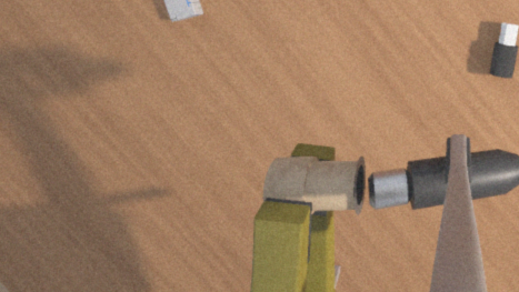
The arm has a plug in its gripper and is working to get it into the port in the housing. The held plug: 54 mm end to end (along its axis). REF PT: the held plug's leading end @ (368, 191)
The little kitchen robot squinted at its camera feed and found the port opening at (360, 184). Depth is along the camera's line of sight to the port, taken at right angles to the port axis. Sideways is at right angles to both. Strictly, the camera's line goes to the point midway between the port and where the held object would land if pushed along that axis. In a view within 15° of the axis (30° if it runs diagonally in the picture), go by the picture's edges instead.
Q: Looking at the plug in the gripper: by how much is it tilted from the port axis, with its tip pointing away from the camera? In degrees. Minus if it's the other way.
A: -12.1
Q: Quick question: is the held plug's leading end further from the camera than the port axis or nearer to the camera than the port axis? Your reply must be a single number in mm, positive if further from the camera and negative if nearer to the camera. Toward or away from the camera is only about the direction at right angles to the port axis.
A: 5
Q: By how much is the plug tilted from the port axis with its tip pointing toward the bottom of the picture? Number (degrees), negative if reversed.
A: 7.3
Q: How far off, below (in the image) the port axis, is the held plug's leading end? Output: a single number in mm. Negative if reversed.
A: 2
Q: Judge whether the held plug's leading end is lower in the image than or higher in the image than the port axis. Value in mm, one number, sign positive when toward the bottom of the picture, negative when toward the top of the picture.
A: 2
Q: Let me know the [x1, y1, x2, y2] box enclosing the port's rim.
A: [355, 164, 364, 205]
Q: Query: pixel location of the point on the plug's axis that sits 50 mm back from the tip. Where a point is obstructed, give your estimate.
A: (508, 170)
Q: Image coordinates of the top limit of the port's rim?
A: (361, 164)
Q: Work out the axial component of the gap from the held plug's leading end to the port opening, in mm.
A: 2 mm
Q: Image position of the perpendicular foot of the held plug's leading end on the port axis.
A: (366, 184)
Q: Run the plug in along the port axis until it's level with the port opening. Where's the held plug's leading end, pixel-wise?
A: (362, 191)
